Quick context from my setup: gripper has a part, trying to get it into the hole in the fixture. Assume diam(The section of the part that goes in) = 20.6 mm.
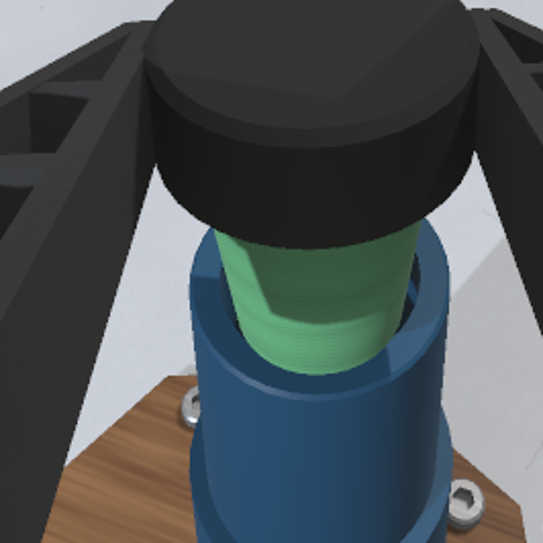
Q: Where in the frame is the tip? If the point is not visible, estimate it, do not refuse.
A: [320, 303]
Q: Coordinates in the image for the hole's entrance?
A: [320, 272]
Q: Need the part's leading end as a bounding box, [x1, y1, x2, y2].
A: [238, 241, 402, 374]
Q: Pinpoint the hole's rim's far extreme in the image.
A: [319, 192]
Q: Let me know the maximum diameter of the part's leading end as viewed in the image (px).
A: 164
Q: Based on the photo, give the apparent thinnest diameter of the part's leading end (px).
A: 132
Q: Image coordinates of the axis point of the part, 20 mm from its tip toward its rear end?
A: [316, 138]
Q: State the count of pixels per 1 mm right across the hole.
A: 9.6
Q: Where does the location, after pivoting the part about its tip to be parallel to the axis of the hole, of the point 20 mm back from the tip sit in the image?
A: [319, 157]
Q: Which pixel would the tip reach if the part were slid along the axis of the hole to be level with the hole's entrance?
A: [320, 325]
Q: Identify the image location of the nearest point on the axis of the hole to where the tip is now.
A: [320, 249]
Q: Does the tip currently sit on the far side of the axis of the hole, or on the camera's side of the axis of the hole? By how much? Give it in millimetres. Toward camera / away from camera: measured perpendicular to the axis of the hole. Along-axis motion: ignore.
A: 6 mm to the camera's side
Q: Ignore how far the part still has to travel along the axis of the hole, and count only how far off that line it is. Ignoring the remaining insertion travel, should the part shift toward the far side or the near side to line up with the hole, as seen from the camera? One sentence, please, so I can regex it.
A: It should shift toward the far side.
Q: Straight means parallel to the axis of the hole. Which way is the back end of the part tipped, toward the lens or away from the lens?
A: Away from the lens
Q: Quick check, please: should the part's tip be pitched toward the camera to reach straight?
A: No
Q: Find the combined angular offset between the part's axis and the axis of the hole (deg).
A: 7.0
